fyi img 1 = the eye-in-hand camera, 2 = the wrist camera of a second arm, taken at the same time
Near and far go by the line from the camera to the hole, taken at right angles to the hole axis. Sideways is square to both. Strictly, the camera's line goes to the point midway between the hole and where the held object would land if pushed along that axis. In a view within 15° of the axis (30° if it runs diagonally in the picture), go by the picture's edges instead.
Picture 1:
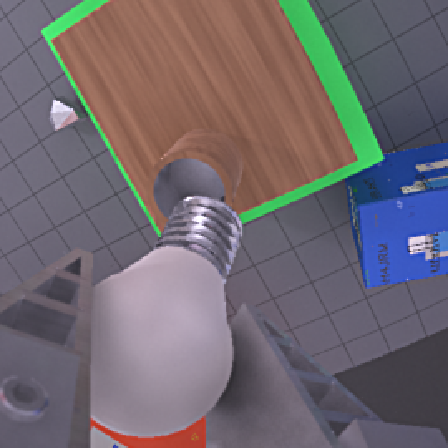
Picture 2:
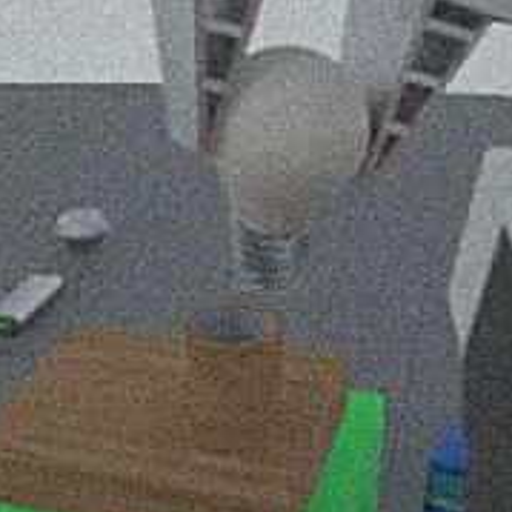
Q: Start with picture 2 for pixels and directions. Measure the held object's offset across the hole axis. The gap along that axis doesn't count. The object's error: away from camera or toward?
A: Away from the camera.
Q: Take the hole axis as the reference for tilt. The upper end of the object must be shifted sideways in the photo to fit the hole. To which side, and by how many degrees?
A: Left, 7.7°
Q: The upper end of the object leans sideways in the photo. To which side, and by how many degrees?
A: Right, 7.7°
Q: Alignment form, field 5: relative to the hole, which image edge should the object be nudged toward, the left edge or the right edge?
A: Left edge
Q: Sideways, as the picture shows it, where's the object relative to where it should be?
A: Too far right
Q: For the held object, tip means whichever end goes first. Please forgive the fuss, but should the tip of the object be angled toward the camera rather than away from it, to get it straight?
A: Yes
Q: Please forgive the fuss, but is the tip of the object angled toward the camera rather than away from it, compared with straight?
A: No
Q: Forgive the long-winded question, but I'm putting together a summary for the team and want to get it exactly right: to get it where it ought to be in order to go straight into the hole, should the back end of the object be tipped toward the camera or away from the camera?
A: Away
